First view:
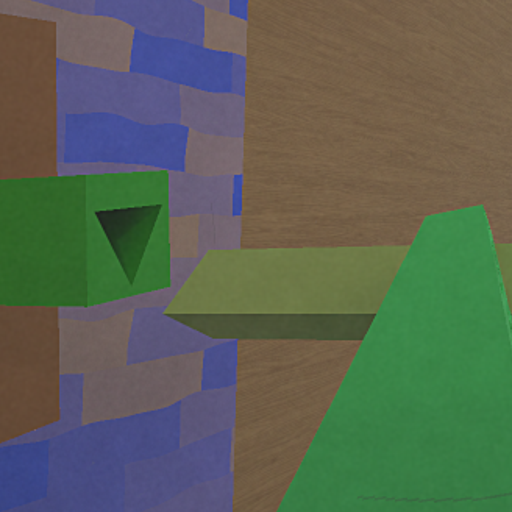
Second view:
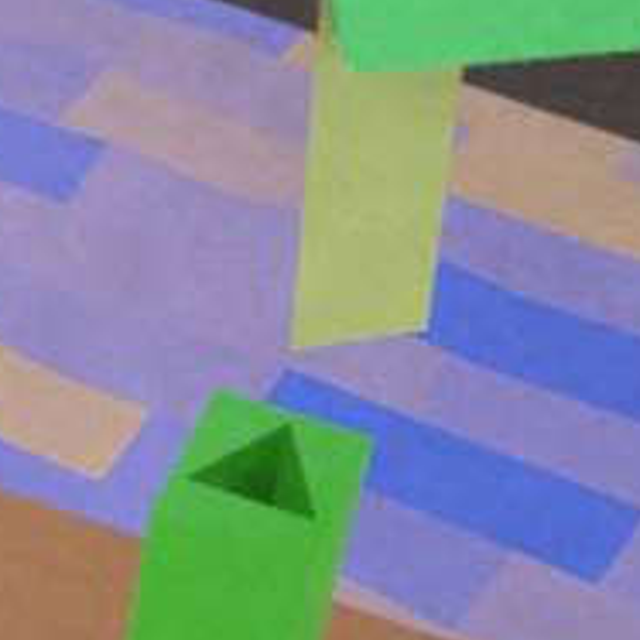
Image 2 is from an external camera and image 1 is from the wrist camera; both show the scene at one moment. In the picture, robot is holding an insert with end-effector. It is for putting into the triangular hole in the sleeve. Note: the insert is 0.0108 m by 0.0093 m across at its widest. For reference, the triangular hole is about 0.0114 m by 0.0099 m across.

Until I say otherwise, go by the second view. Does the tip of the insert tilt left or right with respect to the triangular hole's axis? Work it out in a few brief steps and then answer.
Tip at (348, 314)
20 mm back along its center line: (370, 107)
If it were straight, that would be at (397, 114)
The difference has a component of 27.7 px left
At about 13.85 px/mm, that's 27.7 / 13.85 = 2.0 mm
Its back end leans asin(2.0 / 20) = 6° that way, so its tip points right
=> right

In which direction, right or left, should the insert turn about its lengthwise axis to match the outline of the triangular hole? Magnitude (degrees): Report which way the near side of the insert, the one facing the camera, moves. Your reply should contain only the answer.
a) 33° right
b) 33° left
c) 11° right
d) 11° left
b

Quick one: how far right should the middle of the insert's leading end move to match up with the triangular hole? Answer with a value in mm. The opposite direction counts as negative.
-3.8

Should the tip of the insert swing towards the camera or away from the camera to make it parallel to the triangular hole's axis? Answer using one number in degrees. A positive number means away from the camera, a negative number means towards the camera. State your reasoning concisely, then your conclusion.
If it were straight, the insert would be seen about 48° from end-on
It's seen about 49° from end-on
Its back end leans 49 - 48 = 1° away from the camera, so its tip points towards the camera
=> +1

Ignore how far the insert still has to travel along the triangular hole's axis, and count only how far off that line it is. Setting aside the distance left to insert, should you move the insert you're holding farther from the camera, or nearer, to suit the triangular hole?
Nearer
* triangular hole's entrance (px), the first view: (130, 233)
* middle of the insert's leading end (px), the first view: (195, 300)
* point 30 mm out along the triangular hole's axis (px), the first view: (335, 229)
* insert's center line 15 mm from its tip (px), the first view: (311, 299)
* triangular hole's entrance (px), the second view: (263, 473)
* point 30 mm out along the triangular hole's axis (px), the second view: (326, 190)
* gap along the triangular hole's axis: 12.1 mm
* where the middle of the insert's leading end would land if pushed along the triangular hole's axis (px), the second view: (322, 421)
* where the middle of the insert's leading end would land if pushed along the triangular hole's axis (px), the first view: (116, 299)
